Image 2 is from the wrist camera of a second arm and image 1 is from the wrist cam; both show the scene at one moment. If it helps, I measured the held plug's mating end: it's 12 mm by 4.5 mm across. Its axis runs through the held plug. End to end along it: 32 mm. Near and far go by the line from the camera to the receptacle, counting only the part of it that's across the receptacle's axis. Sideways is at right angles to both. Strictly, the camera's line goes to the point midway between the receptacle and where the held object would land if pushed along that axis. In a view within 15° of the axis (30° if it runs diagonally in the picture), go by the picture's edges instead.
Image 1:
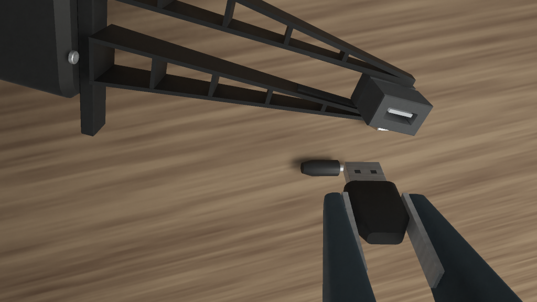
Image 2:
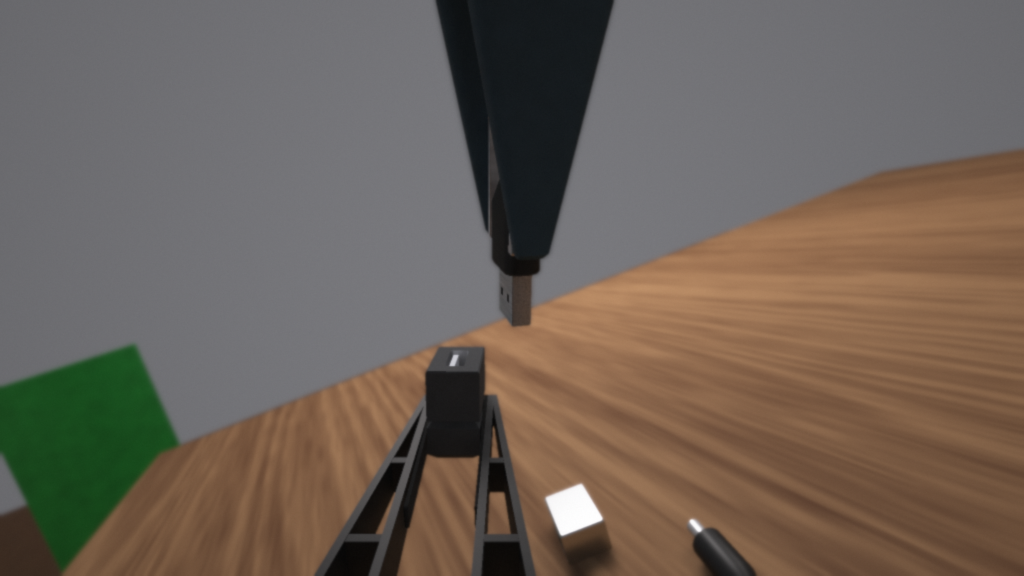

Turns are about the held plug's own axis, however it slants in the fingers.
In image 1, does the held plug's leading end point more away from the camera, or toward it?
Away
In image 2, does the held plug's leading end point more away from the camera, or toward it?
Away
